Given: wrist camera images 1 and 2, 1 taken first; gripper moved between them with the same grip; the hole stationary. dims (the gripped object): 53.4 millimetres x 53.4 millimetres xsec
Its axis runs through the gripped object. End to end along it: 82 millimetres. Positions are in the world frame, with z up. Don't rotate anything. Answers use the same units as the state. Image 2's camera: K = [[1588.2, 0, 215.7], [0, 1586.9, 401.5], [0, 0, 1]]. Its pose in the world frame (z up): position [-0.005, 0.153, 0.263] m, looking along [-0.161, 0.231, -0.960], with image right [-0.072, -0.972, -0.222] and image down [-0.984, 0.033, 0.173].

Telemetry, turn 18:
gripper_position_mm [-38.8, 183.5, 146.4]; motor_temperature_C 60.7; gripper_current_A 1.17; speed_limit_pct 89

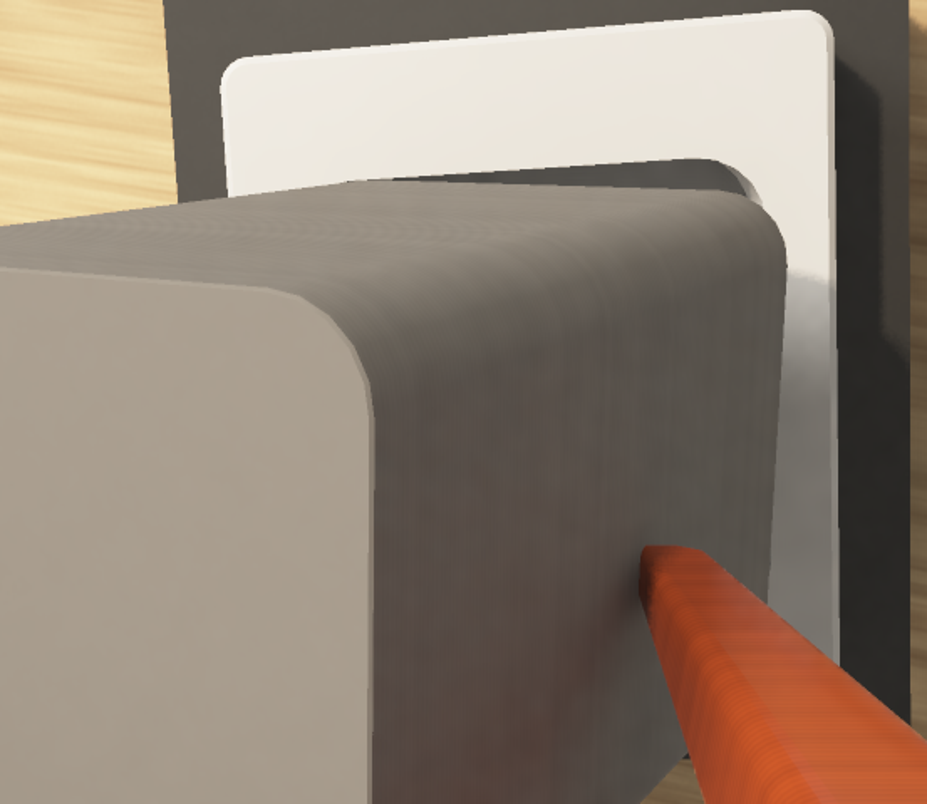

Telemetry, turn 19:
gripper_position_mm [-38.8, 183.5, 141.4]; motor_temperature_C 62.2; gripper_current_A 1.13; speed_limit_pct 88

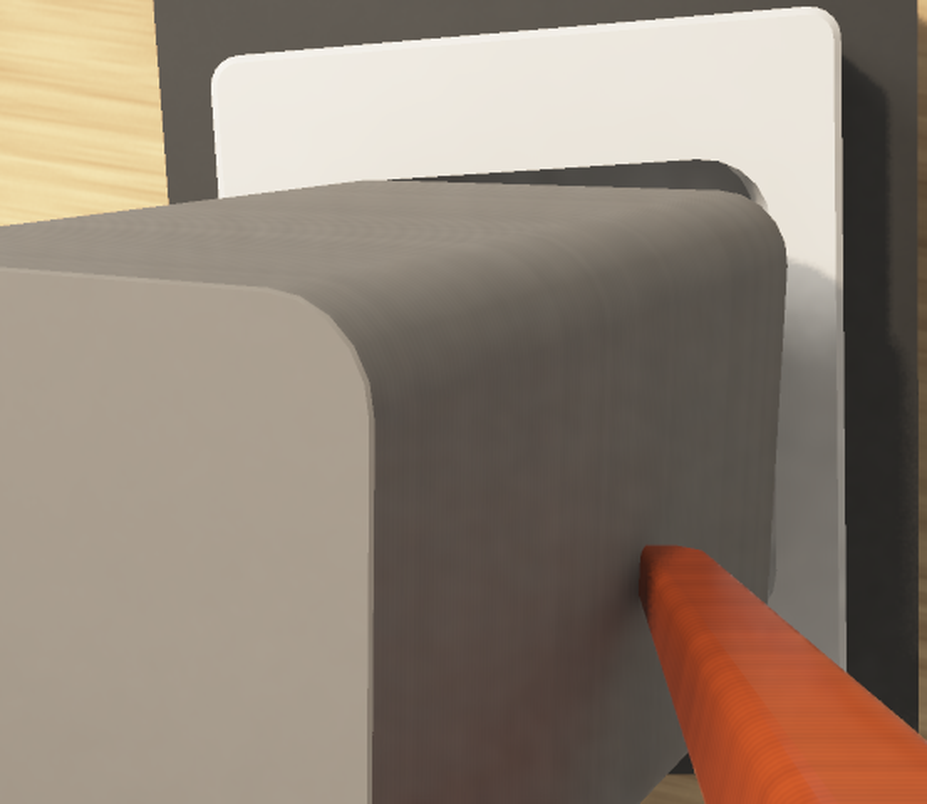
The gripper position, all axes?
[-38.8, 183.5, 141.4]
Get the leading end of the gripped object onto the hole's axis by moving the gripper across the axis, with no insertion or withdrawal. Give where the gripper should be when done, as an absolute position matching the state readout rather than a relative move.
[-38.5, 184.0, 141.4]
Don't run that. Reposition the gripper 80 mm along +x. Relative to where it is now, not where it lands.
[80.0, 0.0, 0.0]
